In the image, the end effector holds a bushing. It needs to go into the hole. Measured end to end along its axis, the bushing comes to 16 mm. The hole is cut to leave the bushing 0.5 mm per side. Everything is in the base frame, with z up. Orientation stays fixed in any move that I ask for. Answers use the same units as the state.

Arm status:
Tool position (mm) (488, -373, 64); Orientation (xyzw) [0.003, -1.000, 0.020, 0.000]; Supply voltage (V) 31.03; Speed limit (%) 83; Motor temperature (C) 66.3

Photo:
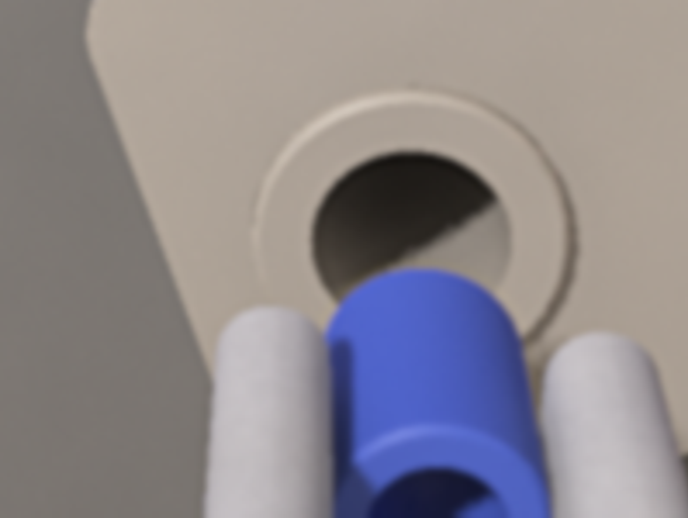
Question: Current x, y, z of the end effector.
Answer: (488, -373, 64)
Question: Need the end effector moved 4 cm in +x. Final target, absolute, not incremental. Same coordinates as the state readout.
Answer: (528, -373, 64)
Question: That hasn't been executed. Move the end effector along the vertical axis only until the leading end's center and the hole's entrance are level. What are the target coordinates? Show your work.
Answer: Now at (488, -373, 64)
Move by (0, 0, -13)
x: 488 + 0 = 488
y: -373 + 0 = -373
z: 64 - 13 = 51
Answer: (488, -373, 51)
